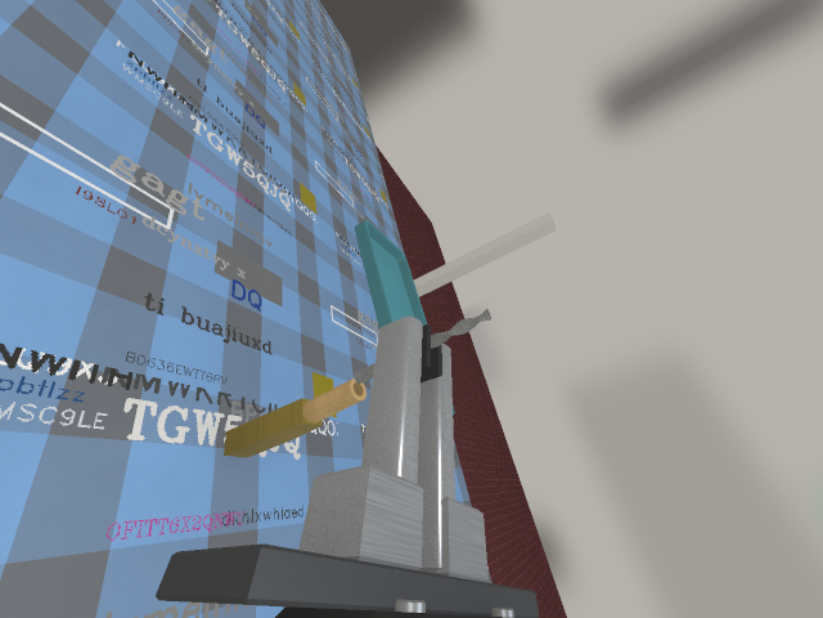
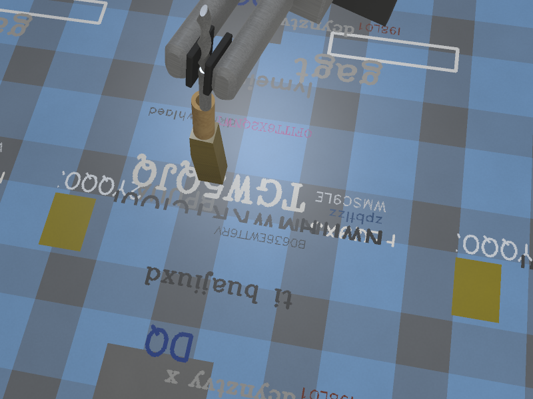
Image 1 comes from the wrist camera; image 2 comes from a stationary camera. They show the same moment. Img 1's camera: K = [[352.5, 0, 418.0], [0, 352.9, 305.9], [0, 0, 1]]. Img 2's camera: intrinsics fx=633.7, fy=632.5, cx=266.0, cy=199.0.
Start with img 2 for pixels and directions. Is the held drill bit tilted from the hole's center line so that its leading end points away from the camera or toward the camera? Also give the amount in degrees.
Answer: Toward, 1°
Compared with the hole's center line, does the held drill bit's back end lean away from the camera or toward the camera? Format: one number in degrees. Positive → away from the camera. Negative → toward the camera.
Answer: 1
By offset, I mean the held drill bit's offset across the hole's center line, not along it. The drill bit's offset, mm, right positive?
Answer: 0.8 mm
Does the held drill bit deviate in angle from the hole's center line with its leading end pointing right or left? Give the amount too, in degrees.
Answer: 0°
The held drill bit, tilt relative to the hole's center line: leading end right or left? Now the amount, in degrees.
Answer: 0°
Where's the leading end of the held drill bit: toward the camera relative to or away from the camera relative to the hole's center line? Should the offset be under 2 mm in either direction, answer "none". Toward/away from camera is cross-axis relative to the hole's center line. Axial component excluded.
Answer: Toward
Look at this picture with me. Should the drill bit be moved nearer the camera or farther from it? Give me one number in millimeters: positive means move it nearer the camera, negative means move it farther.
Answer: -3.5 mm
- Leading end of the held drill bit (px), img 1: [357, 378]
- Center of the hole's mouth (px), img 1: [358, 389]
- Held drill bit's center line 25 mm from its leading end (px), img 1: [413, 351]
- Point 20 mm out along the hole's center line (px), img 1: [402, 367]
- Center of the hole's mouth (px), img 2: [203, 100]
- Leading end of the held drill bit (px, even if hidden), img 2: [205, 106]
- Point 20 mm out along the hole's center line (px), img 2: [202, 70]
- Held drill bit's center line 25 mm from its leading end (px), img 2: [204, 67]
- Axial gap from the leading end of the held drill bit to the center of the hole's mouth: 1.5 mm
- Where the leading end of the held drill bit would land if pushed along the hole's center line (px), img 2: [205, 108]
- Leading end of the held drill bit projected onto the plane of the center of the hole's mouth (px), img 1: [354, 380]
